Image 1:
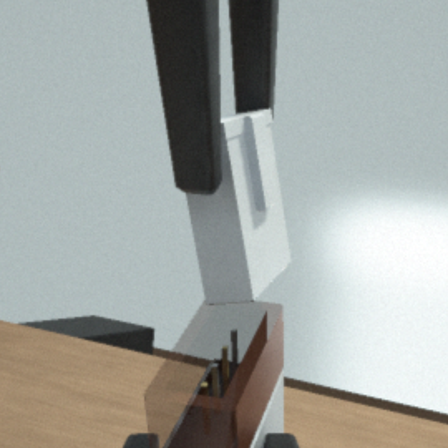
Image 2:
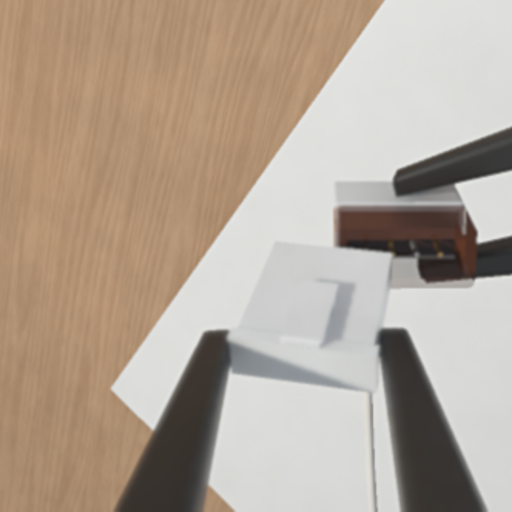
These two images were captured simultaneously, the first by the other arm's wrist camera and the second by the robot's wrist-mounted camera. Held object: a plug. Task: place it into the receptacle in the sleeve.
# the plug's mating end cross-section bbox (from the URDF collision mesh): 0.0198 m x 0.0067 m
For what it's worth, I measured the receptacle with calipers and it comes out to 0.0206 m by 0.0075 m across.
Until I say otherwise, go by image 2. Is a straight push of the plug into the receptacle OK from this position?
No. Swing the plug's tail end 14° to the right and 10° toward the viewer, pivoting on its leading end. Move the plug 12.3 mm to the right and 2.9 mm away from the viewer. Then push it straight in.

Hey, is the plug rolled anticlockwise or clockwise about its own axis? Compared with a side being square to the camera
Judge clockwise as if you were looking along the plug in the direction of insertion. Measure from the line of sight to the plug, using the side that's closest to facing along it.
anticlockwise

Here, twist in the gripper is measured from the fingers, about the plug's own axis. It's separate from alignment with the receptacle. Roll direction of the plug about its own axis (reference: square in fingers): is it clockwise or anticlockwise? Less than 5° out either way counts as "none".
none
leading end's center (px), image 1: (251, 282)
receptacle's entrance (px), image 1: (219, 346)
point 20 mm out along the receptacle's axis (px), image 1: (211, 206)
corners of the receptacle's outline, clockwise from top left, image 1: (216, 303), (266, 309), (222, 398), (163, 389)
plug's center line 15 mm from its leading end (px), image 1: (234, 179)
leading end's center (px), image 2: (333, 262)
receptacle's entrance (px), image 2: (405, 259)
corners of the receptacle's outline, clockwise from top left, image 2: (346, 239), (465, 238), (463, 277), (346, 278)
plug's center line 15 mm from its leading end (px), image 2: (314, 324)
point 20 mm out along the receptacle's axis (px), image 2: (421, 321)
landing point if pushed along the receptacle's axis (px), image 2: (333, 254)
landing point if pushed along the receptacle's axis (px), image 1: (252, 299)
